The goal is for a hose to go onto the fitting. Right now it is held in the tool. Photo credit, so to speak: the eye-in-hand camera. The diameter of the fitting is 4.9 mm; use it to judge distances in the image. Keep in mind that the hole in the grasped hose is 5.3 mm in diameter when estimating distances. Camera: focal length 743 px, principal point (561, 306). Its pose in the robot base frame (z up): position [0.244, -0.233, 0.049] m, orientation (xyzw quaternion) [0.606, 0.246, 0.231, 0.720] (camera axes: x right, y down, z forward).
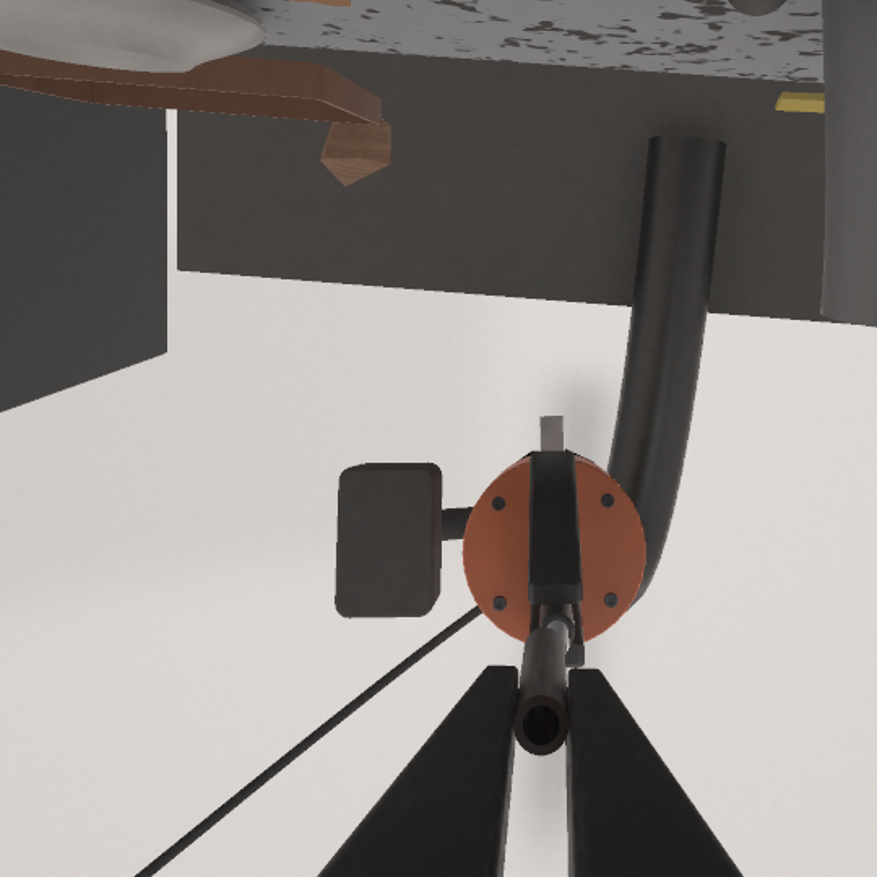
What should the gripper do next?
Shift the hose 2.6 mm to the right. Then guide it straight on.

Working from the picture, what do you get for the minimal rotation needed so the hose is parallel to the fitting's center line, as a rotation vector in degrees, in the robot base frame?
[0, 0, 0]

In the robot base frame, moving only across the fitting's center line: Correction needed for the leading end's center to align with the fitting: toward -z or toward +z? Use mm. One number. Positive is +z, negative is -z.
-0.2

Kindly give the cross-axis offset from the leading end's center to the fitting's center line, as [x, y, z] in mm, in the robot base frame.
[2.1, 1.6, -0.2]

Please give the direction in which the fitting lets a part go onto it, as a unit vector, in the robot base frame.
[0.61, -0.72, 0.33]

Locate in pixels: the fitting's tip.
(557, 647)

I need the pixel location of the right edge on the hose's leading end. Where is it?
(564, 648)

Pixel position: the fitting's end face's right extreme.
(566, 647)

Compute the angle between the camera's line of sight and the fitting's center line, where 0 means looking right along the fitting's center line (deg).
14°

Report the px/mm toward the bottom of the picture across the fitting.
5.4

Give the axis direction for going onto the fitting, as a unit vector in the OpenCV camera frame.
[-0.01, 0.19, 0.98]

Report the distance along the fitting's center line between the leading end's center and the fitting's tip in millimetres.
Can't tell exactly from nearly end-on: probably 0 to 11 mm. A look from the side would help.

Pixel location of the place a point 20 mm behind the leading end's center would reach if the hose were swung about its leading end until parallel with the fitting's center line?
(543, 679)

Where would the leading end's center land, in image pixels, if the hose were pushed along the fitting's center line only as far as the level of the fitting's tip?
(544, 648)

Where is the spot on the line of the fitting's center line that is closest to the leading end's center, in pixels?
(557, 648)
